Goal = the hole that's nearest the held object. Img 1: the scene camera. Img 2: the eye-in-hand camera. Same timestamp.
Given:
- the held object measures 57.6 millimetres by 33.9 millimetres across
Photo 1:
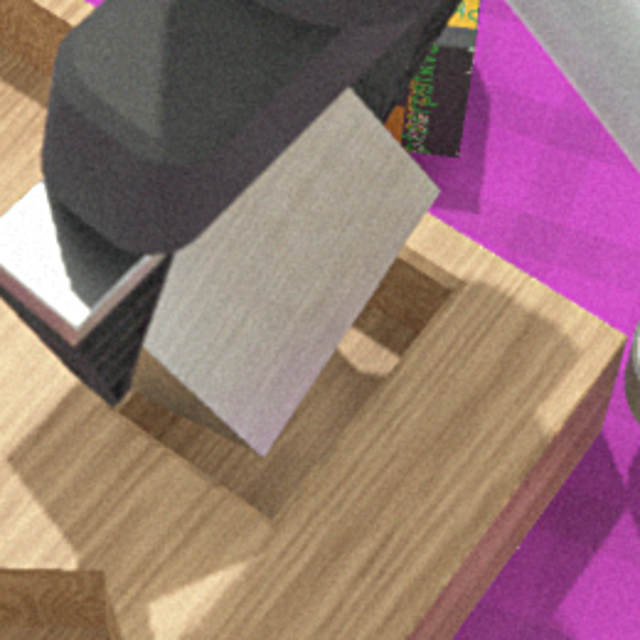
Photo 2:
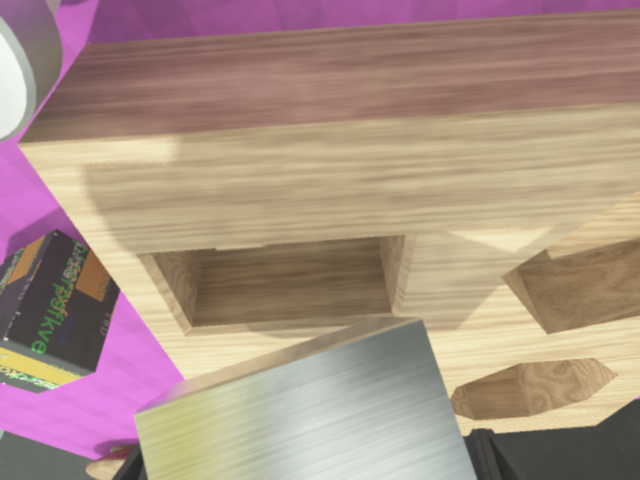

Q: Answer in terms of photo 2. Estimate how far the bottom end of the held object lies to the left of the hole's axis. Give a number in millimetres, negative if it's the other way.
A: +0.7
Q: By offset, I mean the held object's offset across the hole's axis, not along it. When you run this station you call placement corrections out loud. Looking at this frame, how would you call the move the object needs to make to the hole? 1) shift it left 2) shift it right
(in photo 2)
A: 2
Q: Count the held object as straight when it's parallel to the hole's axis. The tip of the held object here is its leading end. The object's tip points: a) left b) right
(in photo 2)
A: a
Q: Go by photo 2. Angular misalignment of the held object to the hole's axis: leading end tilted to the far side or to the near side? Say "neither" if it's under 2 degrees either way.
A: Near side
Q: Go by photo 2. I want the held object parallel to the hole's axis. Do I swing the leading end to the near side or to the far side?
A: Far side
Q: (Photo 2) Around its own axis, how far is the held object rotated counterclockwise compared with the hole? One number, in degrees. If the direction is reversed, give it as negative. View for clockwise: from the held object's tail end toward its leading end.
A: -2.4
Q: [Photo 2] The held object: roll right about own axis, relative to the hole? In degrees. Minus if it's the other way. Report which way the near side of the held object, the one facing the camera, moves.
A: +2.4
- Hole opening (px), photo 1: (288, 345)
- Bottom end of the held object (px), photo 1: (293, 297)
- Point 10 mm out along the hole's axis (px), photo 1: (289, 319)
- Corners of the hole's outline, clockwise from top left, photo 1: (303, 191), (454, 286), (272, 515), (117, 407)
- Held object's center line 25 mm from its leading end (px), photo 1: (218, 222)
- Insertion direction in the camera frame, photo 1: [0.02, 0.63, 0.78]
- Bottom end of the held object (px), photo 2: (283, 353)
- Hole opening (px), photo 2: (286, 292)
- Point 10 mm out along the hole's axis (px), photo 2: (286, 326)
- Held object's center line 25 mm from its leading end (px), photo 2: (315, 463)
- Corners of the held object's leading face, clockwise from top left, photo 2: (137, 409), (178, 382), (379, 317), (417, 317)
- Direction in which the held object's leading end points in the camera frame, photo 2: [-0.29, -0.94, 0.15]
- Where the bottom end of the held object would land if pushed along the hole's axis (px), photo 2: (283, 292)
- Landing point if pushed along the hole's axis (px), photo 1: (290, 343)
